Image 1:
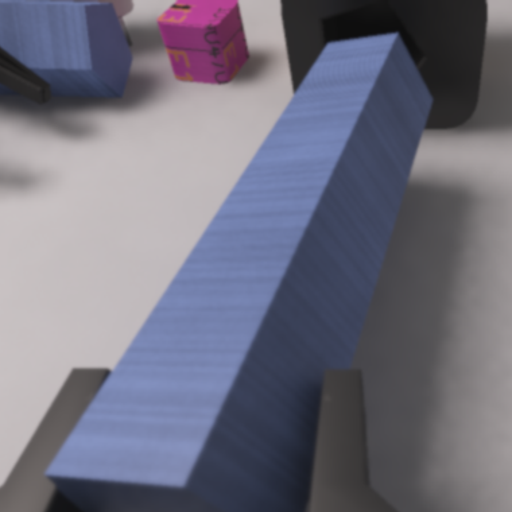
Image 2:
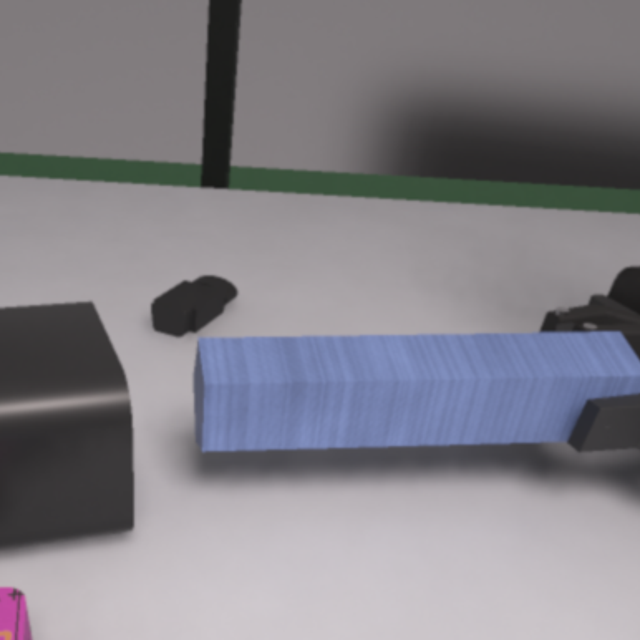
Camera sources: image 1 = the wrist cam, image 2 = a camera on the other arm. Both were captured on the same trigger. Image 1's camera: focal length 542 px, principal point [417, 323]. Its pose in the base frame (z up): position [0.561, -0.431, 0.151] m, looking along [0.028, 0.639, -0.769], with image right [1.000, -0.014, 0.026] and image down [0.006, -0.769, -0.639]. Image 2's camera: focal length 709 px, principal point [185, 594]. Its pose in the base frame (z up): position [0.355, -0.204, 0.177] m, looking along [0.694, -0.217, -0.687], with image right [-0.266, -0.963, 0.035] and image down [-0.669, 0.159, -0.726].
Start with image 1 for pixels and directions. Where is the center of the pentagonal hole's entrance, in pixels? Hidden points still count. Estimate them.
[369, 56]

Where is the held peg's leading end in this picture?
[375, 88]

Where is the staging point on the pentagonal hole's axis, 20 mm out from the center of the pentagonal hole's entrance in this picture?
[366, 84]

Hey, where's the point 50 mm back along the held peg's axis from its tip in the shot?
[331, 181]

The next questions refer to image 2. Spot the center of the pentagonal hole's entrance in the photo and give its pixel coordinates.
[114, 421]

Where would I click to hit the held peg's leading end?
[198, 399]

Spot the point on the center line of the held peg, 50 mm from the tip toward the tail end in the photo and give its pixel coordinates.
[352, 395]

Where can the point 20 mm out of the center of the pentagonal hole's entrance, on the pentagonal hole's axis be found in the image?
[176, 414]

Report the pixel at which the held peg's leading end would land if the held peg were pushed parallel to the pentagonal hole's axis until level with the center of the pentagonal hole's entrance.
[111, 408]

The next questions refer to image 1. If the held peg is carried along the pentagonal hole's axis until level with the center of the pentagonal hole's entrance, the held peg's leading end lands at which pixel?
[378, 48]

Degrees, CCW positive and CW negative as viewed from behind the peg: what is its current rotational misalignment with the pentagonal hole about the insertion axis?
-5°

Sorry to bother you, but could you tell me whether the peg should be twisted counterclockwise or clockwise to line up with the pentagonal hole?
Counterclockwise

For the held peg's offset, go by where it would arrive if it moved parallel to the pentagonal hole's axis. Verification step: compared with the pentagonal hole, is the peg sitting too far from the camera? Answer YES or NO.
NO

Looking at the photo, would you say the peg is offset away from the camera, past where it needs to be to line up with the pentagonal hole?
No

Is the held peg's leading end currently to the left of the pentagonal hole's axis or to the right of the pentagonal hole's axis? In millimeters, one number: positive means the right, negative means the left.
2.7

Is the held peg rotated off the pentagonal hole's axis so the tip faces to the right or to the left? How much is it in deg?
right, 10°

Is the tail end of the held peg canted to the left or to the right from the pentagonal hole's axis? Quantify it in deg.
left, 10°
